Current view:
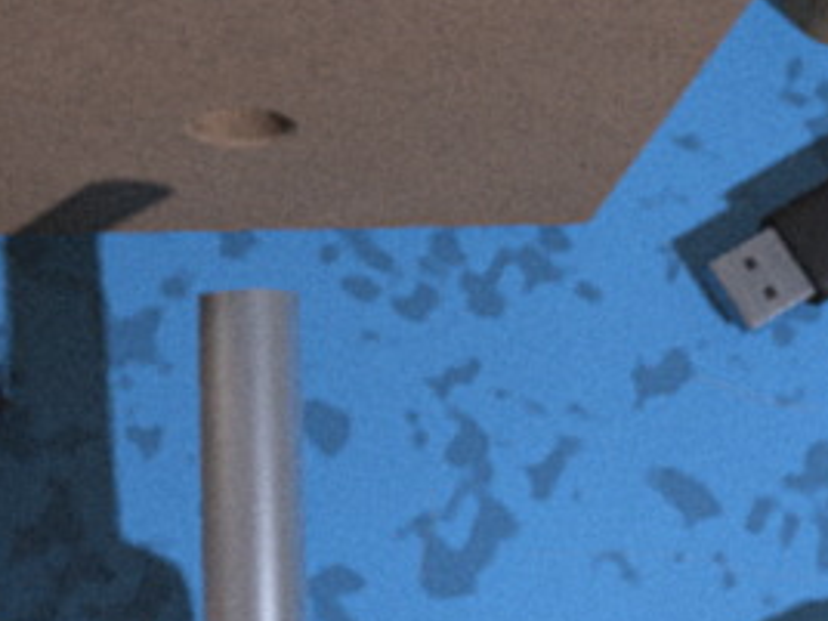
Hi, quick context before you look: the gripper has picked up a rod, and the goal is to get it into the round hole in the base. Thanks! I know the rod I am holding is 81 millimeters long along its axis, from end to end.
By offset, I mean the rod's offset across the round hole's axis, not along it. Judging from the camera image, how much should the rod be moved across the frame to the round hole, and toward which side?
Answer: 0.7 mm toward the left

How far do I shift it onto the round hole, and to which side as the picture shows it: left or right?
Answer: 0.7 mm to the left

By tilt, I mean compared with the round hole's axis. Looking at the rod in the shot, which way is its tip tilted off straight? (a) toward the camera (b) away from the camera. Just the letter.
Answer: a

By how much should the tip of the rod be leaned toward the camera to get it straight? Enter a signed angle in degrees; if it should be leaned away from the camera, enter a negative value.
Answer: -6.8°

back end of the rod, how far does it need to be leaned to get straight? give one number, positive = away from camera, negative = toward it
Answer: -6.8°
